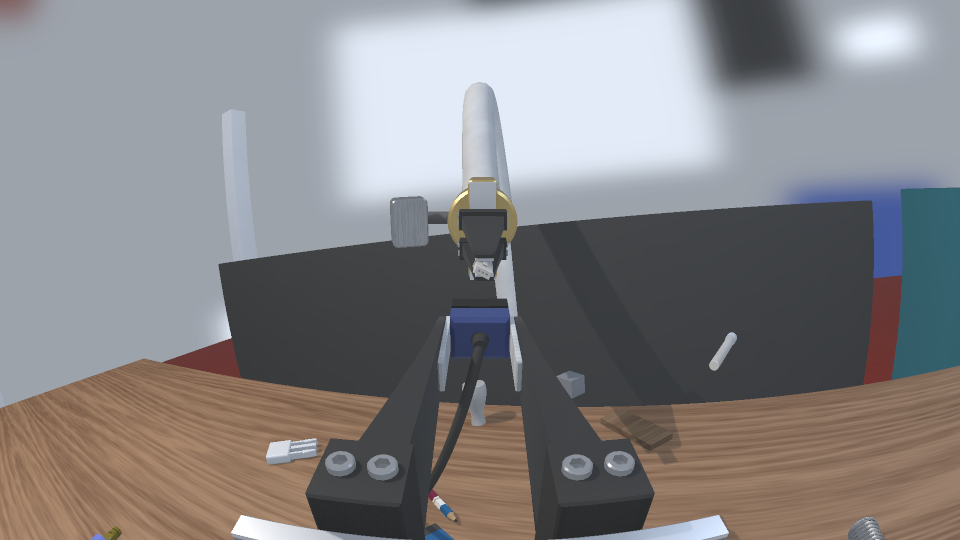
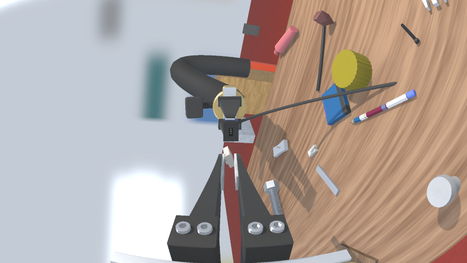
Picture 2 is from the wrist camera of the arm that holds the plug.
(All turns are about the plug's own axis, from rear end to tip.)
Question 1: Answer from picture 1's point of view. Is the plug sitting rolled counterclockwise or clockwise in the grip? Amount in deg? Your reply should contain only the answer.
clockwise, 26 degrees

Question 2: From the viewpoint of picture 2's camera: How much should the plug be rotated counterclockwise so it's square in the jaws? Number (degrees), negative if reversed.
-26

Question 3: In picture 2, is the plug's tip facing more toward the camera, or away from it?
away

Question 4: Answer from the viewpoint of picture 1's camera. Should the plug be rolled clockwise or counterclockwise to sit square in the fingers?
counterclockwise

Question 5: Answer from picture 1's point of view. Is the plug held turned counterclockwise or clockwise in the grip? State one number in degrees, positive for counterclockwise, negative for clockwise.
-26
